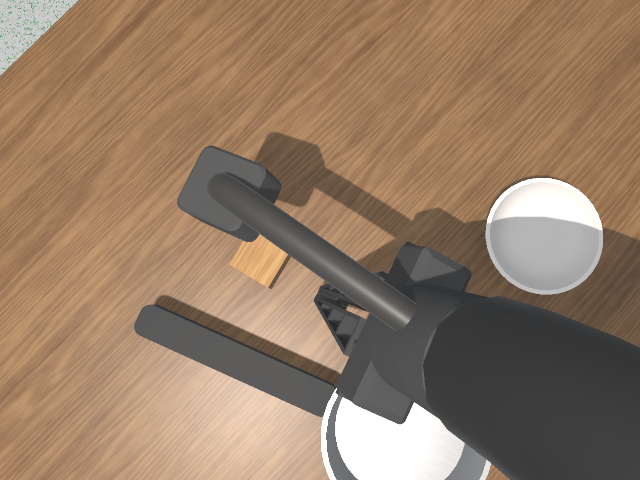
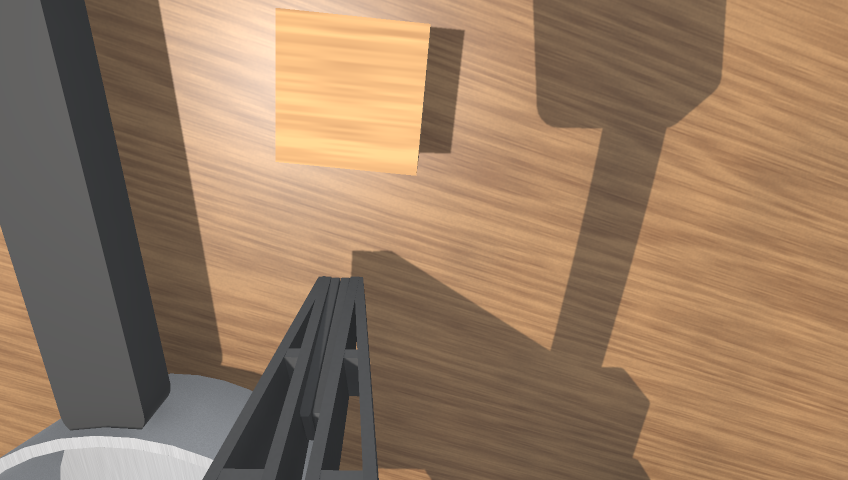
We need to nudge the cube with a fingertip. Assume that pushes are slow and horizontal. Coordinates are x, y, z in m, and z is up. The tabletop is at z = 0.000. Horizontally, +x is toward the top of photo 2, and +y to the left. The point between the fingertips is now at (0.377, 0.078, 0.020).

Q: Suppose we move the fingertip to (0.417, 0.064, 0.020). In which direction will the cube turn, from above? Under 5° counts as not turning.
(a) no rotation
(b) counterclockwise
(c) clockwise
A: b
